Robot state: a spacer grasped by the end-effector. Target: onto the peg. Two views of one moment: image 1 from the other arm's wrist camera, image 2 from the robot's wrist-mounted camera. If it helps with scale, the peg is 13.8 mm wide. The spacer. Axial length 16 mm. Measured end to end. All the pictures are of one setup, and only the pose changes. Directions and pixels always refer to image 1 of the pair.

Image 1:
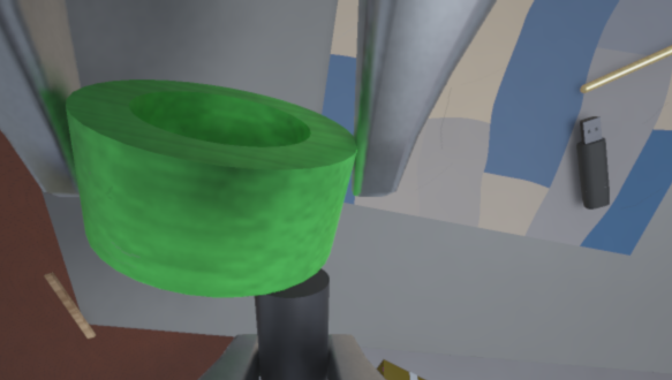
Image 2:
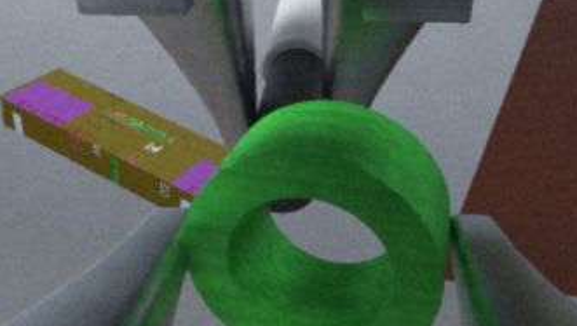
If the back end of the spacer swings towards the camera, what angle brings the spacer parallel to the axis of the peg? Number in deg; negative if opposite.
-9
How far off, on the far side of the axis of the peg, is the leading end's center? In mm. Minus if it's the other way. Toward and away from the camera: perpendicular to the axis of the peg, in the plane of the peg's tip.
-5
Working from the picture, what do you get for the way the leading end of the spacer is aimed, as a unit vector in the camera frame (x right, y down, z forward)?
[-0.19, 0.80, 0.56]

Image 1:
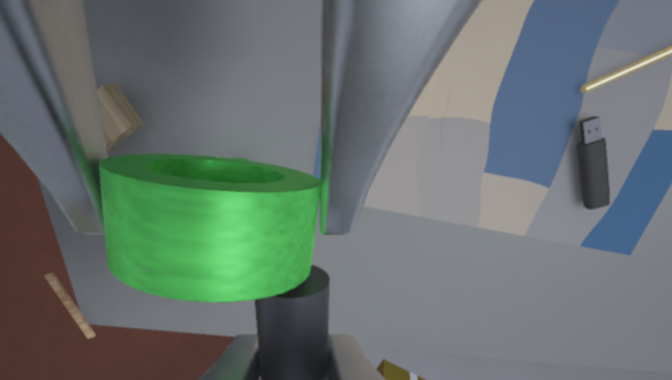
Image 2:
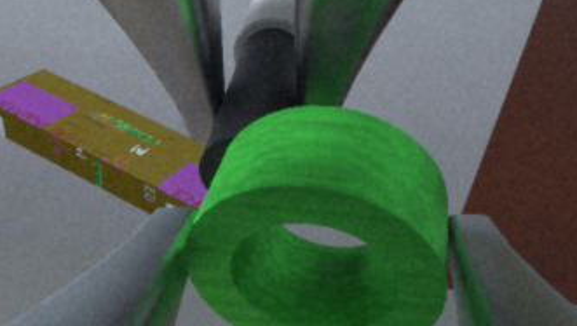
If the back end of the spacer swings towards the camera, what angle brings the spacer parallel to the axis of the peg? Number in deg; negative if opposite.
4
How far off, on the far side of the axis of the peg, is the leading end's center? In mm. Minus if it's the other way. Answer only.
4
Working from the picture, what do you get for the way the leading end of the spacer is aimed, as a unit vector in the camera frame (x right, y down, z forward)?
[-0.12, 0.92, 0.38]

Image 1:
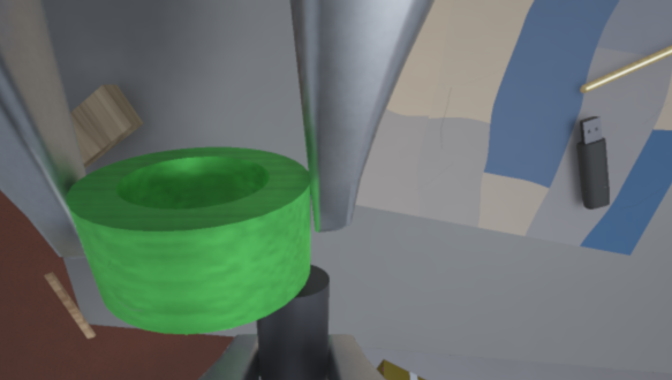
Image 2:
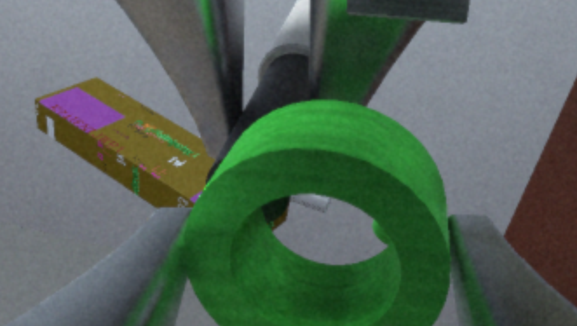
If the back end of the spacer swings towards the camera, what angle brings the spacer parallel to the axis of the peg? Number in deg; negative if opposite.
-6
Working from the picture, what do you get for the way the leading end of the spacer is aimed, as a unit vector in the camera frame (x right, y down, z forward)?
[0.00, 0.83, 0.56]

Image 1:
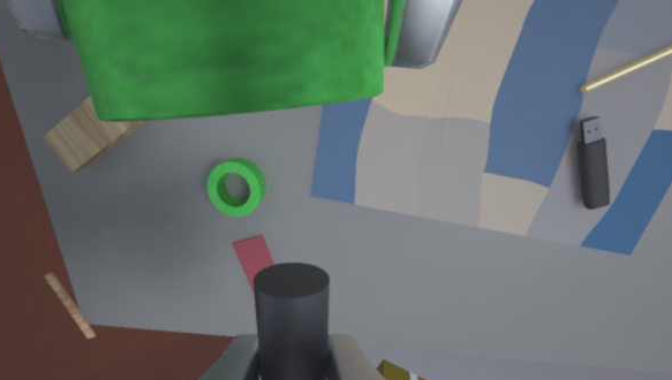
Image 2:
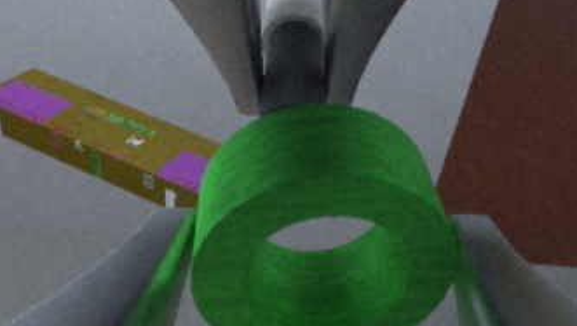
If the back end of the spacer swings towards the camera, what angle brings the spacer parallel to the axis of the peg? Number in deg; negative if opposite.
1
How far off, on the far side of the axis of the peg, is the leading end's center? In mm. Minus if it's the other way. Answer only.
-7
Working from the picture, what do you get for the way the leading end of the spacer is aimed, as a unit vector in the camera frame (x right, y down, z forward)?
[0.08, 0.89, 0.45]
